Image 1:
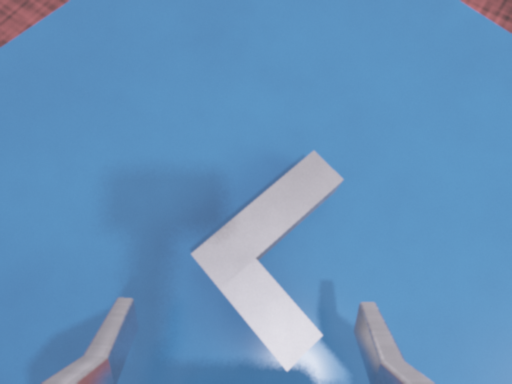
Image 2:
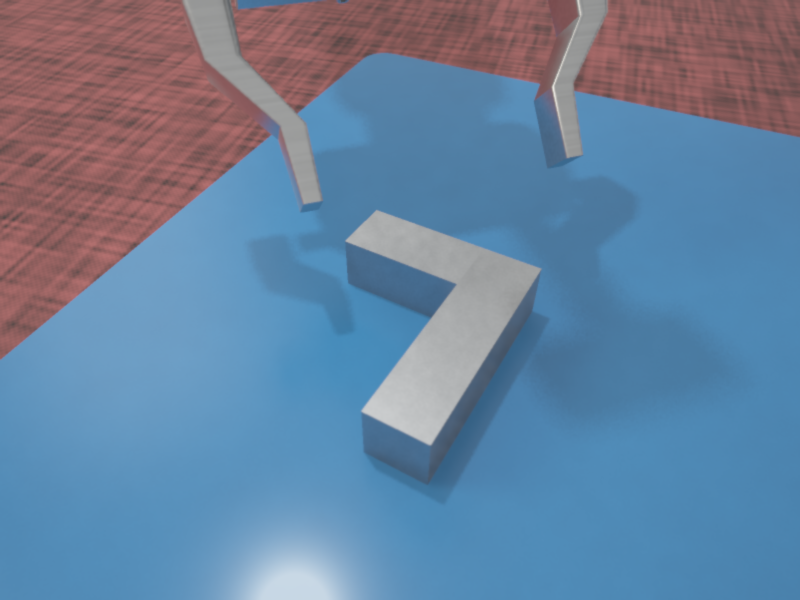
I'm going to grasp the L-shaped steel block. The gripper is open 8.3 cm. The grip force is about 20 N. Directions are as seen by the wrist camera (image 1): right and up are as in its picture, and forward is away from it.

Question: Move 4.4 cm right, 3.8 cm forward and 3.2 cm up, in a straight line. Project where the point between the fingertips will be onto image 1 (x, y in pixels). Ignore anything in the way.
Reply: (339, 223)

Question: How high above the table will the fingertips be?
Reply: 1.7 cm

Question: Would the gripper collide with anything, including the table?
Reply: Yes.
